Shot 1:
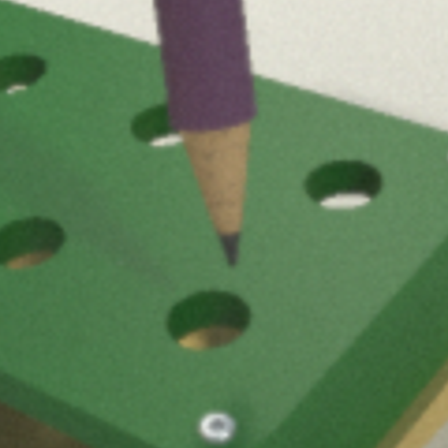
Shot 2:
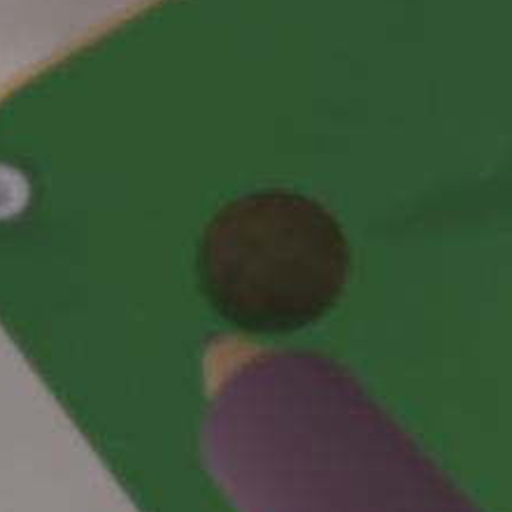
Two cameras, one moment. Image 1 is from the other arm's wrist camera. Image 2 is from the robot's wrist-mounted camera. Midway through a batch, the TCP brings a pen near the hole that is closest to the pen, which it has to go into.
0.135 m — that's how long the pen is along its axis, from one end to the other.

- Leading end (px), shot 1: (233, 264)
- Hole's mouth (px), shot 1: (208, 318)
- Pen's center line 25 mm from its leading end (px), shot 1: (207, 66)
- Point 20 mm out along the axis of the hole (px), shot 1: (188, 195)
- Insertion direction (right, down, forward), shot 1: [0.14, 0.81, 0.57]
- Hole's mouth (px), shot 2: (272, 262)
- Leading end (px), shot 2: (210, 338)
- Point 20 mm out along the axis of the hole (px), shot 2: (254, 320)
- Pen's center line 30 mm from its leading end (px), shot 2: (335, 487)
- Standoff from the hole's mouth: 10.4 mm
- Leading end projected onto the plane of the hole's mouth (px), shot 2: (222, 307)
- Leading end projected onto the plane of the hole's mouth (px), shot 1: (242, 327)
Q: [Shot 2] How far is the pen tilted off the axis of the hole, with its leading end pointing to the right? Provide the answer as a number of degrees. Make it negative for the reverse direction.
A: -18.2
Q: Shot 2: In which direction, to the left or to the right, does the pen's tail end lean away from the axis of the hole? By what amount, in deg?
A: Right, 18.2°
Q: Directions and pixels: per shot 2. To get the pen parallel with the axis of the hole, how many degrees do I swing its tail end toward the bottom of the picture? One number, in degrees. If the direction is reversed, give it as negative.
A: -6.5
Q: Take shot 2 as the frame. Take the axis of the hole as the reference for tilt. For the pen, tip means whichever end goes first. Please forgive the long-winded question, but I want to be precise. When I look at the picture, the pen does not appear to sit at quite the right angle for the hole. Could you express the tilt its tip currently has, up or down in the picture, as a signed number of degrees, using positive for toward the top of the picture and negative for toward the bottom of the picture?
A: +6.5°
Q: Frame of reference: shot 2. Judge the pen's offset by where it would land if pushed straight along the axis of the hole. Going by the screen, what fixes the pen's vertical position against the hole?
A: Bring it higher
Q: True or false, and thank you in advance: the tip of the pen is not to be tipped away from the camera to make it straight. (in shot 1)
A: False
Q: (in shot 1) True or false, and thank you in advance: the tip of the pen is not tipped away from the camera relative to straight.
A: True
